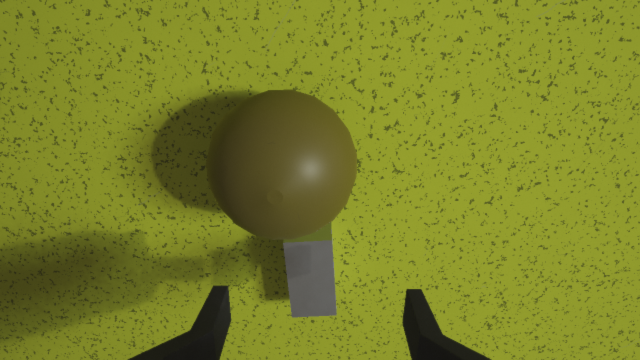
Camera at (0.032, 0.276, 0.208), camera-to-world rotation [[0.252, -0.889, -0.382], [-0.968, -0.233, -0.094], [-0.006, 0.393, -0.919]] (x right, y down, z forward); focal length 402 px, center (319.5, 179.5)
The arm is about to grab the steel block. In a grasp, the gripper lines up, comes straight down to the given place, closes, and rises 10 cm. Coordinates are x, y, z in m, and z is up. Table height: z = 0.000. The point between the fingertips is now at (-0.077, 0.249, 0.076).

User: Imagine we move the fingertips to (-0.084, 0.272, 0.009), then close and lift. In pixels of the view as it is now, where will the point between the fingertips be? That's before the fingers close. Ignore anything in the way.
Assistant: (276, 225)

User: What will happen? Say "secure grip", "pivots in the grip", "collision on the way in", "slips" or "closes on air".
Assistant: slips
